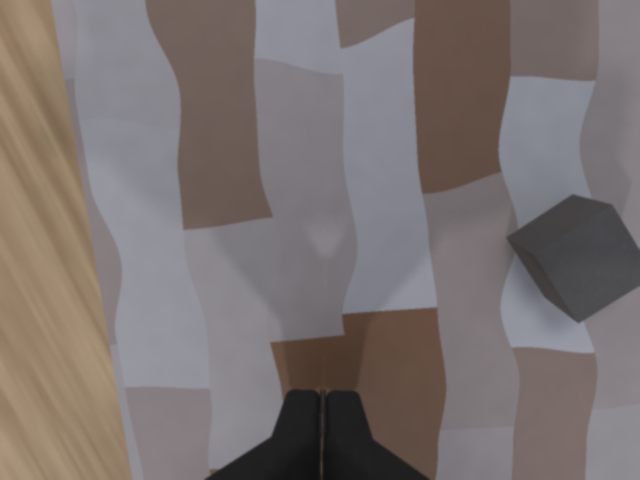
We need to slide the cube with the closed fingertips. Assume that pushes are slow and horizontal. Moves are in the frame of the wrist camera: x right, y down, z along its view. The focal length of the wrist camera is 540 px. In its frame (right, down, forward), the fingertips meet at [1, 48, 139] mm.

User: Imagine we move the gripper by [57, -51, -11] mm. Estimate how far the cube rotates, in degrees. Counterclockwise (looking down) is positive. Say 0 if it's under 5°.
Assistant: -37

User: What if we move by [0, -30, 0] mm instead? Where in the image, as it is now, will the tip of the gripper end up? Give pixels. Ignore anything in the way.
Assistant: [323, 309]
